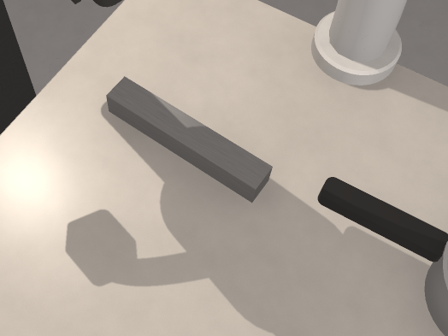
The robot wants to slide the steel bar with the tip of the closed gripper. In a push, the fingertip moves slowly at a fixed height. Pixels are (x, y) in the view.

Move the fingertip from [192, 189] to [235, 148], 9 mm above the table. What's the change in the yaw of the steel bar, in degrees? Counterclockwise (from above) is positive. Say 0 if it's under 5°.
27
